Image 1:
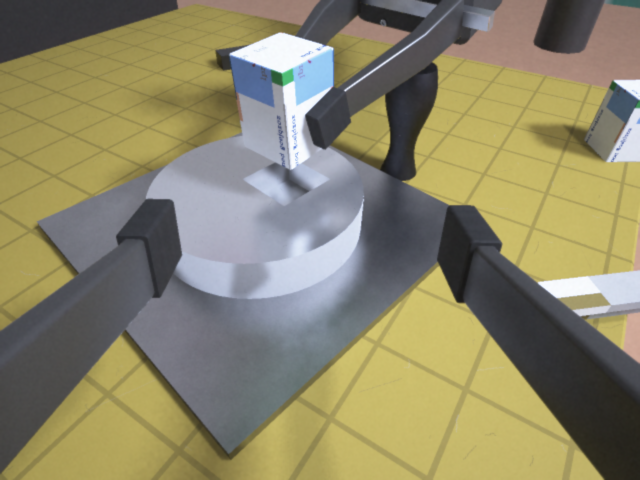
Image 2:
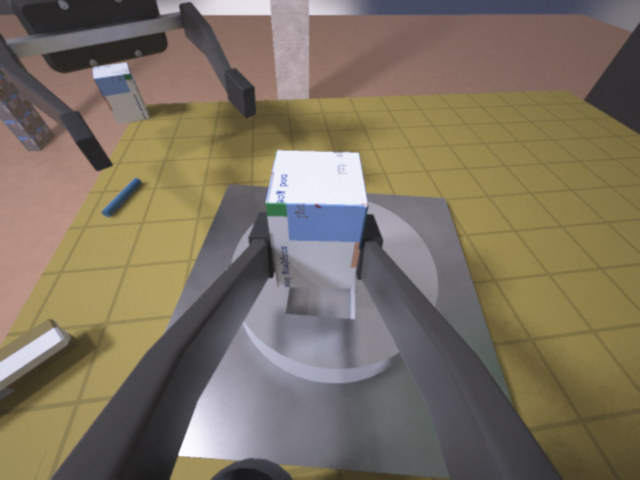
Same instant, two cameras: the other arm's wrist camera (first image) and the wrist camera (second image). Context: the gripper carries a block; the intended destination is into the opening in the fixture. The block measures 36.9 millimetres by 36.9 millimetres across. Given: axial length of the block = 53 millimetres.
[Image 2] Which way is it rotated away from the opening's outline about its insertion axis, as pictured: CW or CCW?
CCW
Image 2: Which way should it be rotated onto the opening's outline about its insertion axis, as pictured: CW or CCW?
CW
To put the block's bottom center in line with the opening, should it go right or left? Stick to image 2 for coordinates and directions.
right
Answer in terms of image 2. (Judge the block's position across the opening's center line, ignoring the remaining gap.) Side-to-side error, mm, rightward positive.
-4.6 mm
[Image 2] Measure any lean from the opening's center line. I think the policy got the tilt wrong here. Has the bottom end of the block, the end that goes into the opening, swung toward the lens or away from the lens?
toward
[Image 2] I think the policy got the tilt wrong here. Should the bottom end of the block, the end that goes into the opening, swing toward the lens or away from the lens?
away
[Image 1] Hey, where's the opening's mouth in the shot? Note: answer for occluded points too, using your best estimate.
[286, 179]
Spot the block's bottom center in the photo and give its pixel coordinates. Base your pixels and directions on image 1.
[289, 144]
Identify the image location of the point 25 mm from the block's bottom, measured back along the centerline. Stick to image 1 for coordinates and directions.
[285, 104]
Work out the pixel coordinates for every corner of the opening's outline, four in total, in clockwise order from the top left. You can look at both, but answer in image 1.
[242, 179], [288, 155], [330, 179], [284, 206]
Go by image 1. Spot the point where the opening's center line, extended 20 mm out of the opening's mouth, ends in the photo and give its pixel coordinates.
[284, 151]
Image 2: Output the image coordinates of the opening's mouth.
[322, 286]
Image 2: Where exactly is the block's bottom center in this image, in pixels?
[315, 259]
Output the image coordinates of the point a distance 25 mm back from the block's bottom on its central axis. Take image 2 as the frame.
[316, 225]
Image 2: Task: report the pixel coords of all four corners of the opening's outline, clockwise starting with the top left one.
[294, 258], [354, 262], [355, 319], [285, 313]
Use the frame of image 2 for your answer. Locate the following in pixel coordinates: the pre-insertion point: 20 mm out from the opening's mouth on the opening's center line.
[323, 267]
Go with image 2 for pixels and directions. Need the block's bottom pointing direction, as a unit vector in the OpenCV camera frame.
[-0.03, 0.69, 0.73]
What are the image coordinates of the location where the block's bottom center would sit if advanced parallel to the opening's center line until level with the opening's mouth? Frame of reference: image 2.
[314, 285]
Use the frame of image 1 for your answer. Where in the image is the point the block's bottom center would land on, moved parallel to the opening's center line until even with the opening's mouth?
[291, 182]
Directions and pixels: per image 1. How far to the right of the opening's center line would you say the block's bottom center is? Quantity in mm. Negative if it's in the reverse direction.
2.9
